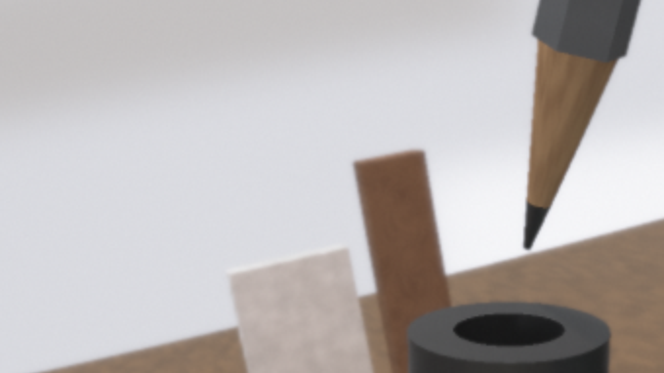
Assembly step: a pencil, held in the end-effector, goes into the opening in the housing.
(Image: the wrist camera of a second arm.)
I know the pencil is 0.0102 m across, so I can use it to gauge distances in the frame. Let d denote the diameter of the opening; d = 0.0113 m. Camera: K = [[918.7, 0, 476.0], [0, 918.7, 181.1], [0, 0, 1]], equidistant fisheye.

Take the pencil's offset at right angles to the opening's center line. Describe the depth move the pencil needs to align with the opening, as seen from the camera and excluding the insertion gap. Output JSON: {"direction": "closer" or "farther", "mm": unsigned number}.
{"direction": "closer", "mm": 13.2}
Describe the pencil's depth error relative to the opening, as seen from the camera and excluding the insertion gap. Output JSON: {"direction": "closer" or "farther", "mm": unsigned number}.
{"direction": "farther", "mm": 13.2}
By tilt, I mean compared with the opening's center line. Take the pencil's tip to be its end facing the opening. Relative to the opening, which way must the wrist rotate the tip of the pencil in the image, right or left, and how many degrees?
Right, 13 degrees
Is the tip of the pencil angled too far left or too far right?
Too far left
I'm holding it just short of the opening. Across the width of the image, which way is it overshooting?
To the right.
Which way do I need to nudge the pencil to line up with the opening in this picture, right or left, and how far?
Left, 1.8 mm
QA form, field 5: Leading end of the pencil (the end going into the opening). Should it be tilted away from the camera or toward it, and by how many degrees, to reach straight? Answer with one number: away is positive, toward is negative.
-15°
